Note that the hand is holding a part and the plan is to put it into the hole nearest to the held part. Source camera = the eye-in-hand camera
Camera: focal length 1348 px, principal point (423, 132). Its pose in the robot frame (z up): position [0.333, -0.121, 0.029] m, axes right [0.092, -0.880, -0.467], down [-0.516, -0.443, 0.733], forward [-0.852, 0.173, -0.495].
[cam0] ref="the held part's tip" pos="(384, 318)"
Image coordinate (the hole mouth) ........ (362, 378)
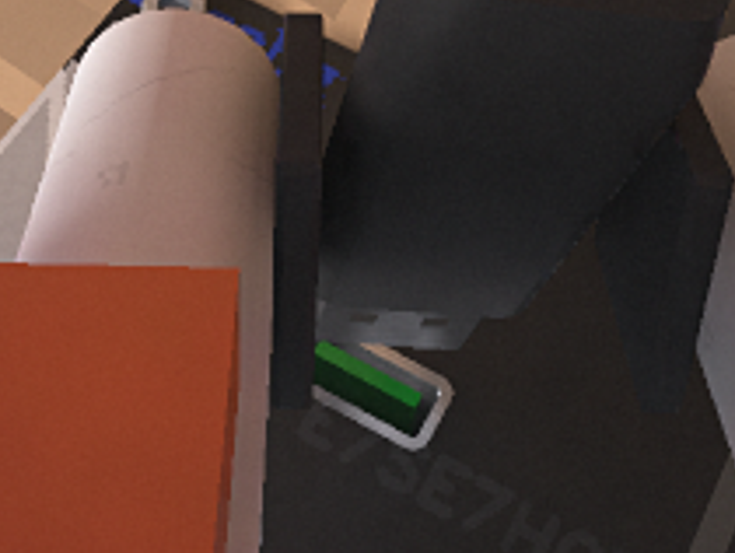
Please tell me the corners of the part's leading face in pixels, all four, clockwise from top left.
(308, 286), (459, 297), (460, 351), (306, 341)

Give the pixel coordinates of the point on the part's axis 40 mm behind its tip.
(533, 45)

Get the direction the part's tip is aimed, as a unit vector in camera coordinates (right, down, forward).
[-0.22, 0.47, 0.85]

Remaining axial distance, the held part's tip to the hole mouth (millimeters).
8.1 mm

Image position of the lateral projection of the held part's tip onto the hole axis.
(368, 340)

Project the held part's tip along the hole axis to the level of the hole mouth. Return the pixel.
(377, 358)

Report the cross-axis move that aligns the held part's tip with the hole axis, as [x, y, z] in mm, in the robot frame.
[0.0, 0.2, 2.2]

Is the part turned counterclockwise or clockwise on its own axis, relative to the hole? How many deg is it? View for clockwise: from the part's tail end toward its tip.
counterclockwise, 29.1°

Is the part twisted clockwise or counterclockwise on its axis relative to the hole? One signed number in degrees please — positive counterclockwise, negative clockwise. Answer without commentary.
29.1

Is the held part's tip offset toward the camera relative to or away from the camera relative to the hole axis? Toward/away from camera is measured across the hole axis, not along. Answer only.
away

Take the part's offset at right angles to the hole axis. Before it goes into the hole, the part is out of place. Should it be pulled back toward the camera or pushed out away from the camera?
Pulled back

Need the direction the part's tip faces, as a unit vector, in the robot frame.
[-0.99, 0.13, 0.02]

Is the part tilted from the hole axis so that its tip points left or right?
left

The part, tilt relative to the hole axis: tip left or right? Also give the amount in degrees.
left, 7.5°

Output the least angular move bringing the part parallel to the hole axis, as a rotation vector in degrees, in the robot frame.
[0, -1, 8]
